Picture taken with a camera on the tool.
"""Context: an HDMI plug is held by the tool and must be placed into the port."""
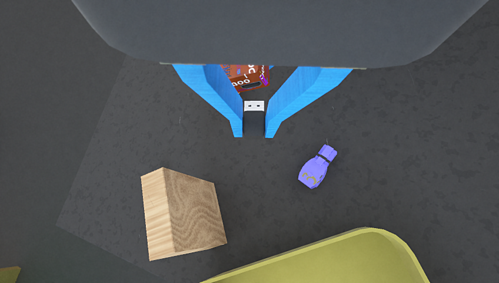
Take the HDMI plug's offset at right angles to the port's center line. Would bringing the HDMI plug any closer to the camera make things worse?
No
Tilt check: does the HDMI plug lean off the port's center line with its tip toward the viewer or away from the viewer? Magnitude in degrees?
Away, 2°
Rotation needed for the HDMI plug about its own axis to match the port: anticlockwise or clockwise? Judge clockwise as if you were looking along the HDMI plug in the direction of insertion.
Anticlockwise
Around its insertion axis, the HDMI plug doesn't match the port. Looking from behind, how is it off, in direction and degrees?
Clockwise by 21°
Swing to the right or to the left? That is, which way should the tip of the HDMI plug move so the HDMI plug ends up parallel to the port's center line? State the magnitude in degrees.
Left, 1°
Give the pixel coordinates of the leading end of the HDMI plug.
(254, 102)
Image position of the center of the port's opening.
(251, 85)
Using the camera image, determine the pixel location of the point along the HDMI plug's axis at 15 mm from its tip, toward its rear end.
(253, 120)
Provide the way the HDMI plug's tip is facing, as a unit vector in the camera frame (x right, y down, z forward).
[0.02, -0.94, 0.33]
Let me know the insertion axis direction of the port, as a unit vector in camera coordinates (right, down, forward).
[0.00, -0.95, 0.30]
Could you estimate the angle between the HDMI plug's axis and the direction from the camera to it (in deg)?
62°
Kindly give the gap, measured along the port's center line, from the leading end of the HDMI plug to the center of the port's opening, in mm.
11.7 mm
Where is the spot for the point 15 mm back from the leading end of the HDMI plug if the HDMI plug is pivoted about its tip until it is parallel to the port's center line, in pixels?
(254, 121)
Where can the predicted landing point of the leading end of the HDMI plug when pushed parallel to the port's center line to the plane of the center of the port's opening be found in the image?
(254, 87)
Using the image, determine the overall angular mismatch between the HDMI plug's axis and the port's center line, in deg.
2°
